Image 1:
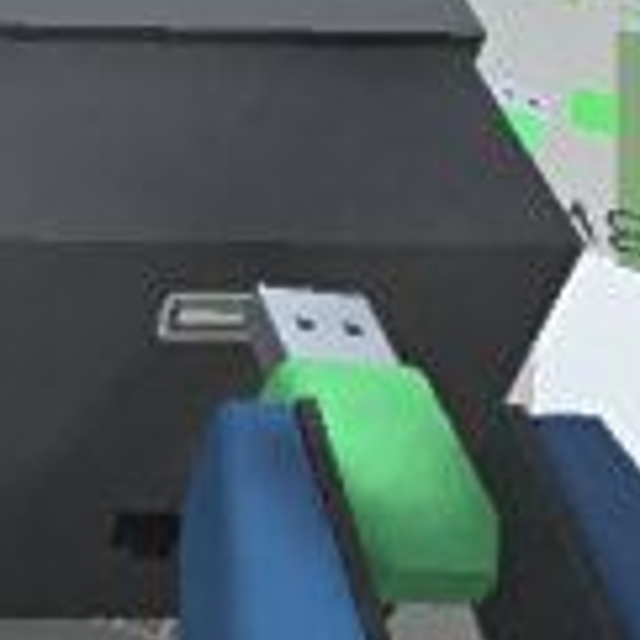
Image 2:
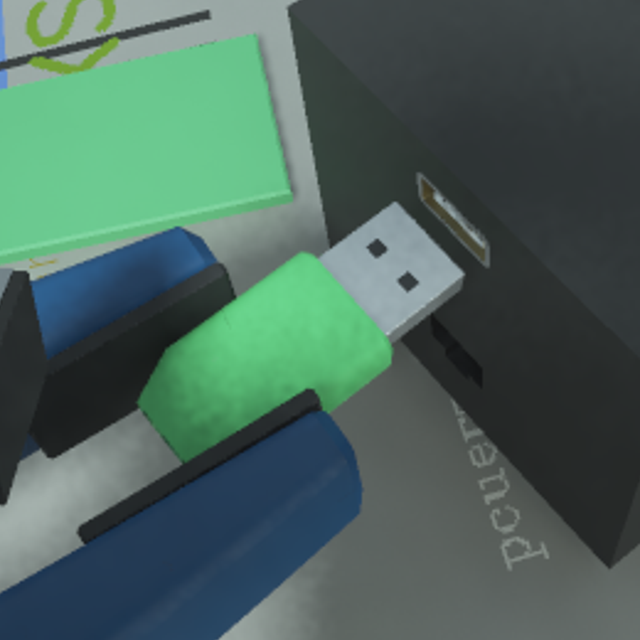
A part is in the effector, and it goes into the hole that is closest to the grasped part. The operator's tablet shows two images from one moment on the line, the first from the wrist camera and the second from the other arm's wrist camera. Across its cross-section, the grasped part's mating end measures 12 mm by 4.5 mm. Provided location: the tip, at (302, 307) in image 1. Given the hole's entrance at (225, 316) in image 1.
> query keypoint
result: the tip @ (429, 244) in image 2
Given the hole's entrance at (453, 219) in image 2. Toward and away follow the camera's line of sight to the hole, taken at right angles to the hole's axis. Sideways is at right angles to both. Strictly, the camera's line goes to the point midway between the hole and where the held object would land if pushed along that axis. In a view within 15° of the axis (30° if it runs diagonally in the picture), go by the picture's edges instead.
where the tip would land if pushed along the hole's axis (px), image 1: (285, 264)
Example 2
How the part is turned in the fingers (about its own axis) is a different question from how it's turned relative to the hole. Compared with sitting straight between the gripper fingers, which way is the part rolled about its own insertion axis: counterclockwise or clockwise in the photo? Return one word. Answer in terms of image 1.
clockwise
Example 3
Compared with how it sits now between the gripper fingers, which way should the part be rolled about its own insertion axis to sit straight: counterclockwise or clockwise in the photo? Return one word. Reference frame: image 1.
counterclockwise
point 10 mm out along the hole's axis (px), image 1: (245, 378)
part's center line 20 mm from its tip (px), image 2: (292, 348)
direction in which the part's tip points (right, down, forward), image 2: [0.75, -0.53, 0.39]
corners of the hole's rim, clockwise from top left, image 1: (173, 298), (287, 299), (275, 334), (164, 333)
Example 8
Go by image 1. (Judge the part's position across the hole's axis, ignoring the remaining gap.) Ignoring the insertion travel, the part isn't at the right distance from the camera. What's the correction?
Move it farther from the camera.
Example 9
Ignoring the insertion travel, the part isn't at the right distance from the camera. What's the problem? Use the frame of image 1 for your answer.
It's too close to the camera.
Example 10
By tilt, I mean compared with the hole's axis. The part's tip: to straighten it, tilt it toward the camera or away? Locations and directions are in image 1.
Away, by 2°.
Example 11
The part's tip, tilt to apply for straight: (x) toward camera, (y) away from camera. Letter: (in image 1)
y
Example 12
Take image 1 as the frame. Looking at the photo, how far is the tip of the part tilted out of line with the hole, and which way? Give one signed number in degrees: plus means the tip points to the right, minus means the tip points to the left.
-3°
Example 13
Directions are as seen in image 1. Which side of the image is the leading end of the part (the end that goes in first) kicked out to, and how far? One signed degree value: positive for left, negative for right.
3°
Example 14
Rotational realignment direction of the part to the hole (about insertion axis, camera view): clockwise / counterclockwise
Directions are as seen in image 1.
counterclockwise
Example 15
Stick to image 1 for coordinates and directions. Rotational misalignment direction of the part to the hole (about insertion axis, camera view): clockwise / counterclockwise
clockwise
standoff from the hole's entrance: 7.2 mm
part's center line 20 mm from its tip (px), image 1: (367, 445)
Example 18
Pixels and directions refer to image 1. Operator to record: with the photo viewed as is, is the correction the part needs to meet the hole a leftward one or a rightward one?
Leftward
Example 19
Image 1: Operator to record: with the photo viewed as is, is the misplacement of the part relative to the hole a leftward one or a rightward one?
Rightward
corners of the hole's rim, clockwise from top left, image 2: (421, 176), (485, 241), (485, 263), (422, 198)
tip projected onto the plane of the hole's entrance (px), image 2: (477, 211)
